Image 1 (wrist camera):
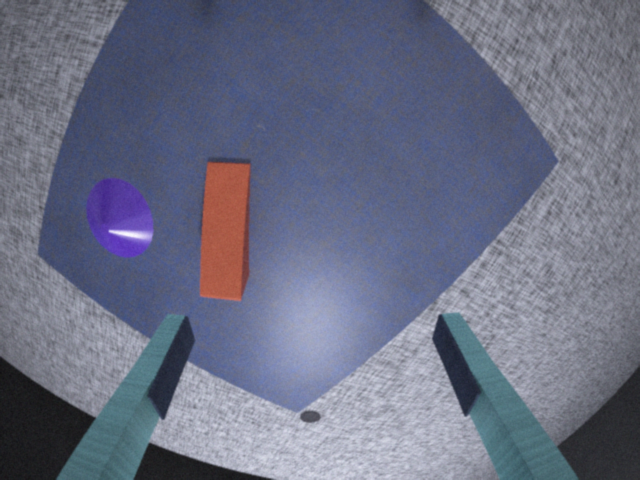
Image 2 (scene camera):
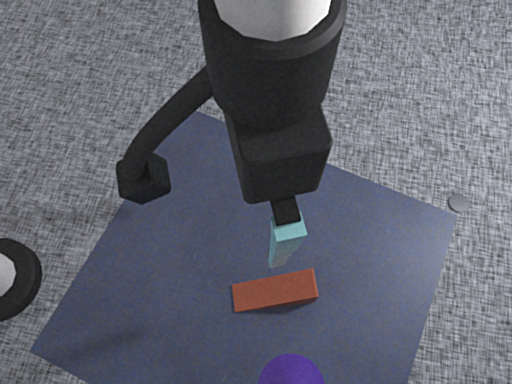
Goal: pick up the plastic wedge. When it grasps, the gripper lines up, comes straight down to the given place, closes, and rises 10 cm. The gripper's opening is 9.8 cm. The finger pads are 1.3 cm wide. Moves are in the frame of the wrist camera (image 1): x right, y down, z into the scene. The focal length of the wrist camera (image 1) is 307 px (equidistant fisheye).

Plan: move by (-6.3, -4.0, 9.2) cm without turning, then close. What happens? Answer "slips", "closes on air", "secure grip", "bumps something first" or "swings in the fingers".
secure grip

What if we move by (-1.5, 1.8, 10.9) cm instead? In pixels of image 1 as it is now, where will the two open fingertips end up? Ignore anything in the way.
(231, 310) and (361, 310)

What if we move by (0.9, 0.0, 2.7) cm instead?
(232, 314) and (432, 310)
